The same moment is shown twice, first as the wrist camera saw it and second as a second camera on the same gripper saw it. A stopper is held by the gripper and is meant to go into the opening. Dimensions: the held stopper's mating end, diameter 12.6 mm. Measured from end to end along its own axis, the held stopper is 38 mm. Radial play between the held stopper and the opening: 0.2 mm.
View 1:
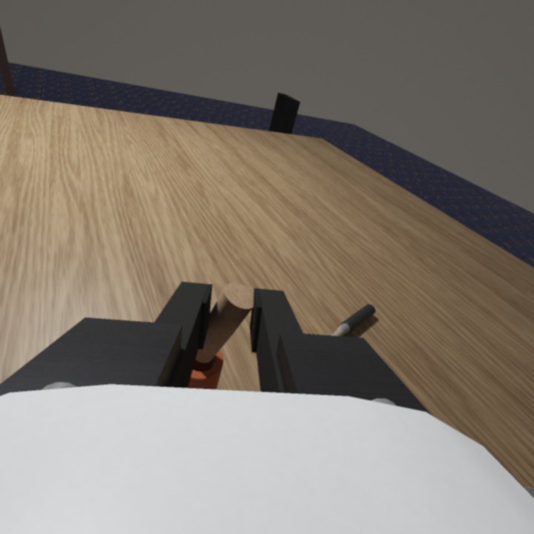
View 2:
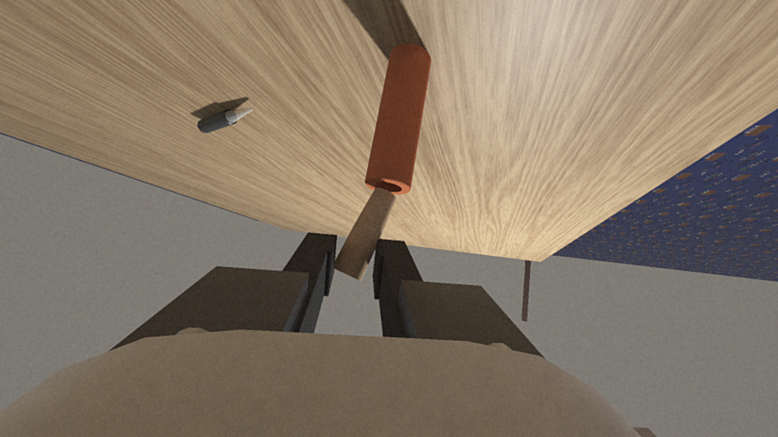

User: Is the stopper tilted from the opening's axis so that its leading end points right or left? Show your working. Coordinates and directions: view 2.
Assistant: Leading end at (385, 193)
30 mm back along its center line: (355, 255)
If it were straight, that would be at (373, 261)
The difference has a component of 18.8 px left
At about 2.4 px/mm, that's 18.8 / 2.4 = 7.8 mm
Its rear end leans asin(7.8 / 30) = 15° that way, so its leading end points right
Answer: Right

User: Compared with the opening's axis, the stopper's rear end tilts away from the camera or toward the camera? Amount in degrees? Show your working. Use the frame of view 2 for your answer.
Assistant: If it were straight, the stopper would be seen about 73° from end-on
It's seen about 73° from end-on
Its rear end leans 73 - 73 = 0°
Answer: 0°

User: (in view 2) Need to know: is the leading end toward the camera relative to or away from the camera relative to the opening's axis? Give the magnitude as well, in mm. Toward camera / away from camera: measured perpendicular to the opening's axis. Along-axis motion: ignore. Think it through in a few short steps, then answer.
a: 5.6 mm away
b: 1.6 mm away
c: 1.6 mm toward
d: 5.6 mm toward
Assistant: View 2: leading end at (385, 193), opening at (387, 187)
View 1: leading end at (202, 352), opening at (201, 358)
Let g be the gap along the axis, d the offset away from view 2's camera, and s the offset to the right in view 2
s ≈ -0.3 mm
In view 2 it looks 2.9 mm out along the axis: 0.95 g + 0.31 d = 2.9
In view 1 it looks 2.8 mm out along the axis: 0.58 g + 0.81 d - 0.07 s = 2.8
Solving: g = 2.5 mm, d = 1.6 mm
Answer: b

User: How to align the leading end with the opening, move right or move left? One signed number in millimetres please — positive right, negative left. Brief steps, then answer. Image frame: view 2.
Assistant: Leading end at (385, 193), opening at (387, 187)
Gap along the axis ≈ 2.5 mm
Pushed straight in, it lands at (386, 188)
Its miss has a component of 0.6 px left
Scale that way ≈ 2.28 px/mm
Offset = 0.6 / 2.28 = 0.3 mm
Answer: 0.3
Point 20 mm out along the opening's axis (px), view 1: (206, 329)
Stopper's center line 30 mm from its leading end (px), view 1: (231, 309)
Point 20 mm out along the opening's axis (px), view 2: (379, 231)
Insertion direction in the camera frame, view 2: [0.17, -0.96, 0.21]
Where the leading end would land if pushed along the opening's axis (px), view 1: (201, 355)

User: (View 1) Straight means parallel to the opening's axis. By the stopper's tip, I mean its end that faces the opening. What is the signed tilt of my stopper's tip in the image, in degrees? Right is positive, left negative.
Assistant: -15°

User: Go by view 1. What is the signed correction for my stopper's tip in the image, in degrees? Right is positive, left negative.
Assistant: 15°

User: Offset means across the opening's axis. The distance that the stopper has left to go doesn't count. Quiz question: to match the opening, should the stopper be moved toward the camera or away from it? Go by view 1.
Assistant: Toward it
